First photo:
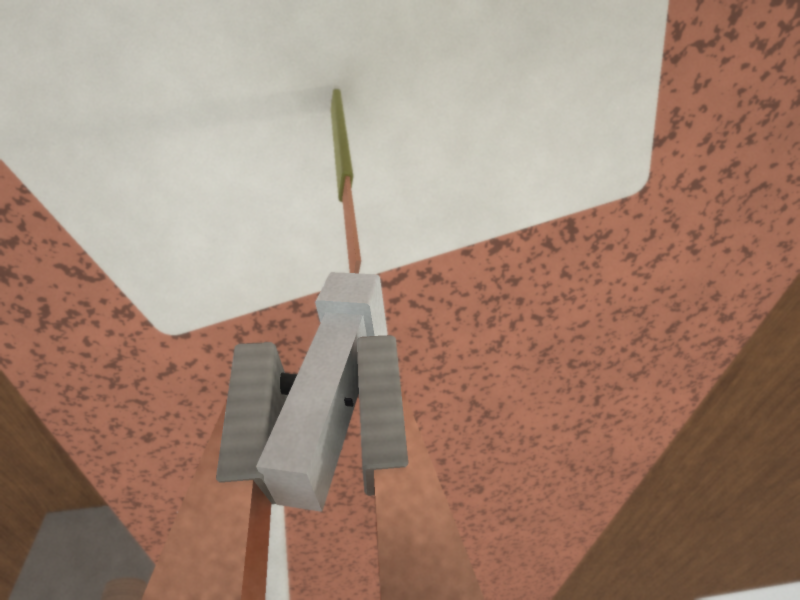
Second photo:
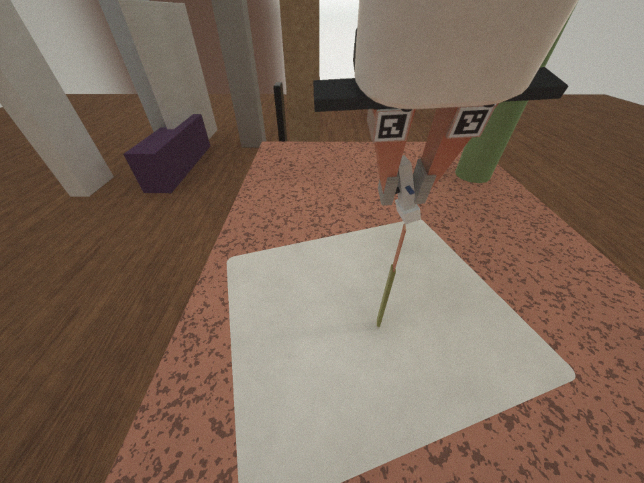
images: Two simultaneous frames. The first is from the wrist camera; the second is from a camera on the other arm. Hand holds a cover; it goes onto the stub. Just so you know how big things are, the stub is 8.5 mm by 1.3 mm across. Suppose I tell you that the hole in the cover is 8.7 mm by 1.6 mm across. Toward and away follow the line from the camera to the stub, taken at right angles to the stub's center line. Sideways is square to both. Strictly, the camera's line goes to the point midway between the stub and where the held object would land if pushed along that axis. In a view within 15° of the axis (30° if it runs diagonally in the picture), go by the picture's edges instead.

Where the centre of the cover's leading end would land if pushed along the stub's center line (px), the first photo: (356, 274)
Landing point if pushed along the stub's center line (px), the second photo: (404, 227)
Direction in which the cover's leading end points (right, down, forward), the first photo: [0.18, -0.65, 0.74]
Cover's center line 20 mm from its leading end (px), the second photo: (405, 192)
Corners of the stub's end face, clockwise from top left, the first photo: (356, 260), (361, 260), (356, 288), (351, 287)

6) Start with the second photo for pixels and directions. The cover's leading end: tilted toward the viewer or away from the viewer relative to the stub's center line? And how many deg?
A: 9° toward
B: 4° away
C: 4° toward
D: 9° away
D
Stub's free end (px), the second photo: (404, 227)
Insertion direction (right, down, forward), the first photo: [-0.14, -0.64, 0.75]
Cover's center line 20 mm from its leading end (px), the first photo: (334, 371)

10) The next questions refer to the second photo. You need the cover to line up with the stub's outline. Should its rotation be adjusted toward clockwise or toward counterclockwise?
It should be adjusted toward clockwise.

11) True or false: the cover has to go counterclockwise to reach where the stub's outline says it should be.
False.
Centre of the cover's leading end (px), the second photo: (408, 214)
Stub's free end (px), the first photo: (356, 274)

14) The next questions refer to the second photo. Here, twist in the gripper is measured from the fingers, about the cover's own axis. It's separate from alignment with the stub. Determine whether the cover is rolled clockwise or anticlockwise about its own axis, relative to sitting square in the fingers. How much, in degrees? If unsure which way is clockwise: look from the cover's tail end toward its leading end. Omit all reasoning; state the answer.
6° anticlockwise
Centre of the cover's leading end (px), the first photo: (359, 304)
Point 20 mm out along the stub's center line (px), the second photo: (411, 205)
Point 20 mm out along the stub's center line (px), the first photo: (362, 330)

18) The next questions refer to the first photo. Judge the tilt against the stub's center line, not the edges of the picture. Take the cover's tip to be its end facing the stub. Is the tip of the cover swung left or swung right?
It's swung right.

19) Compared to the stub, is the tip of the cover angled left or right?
Right.
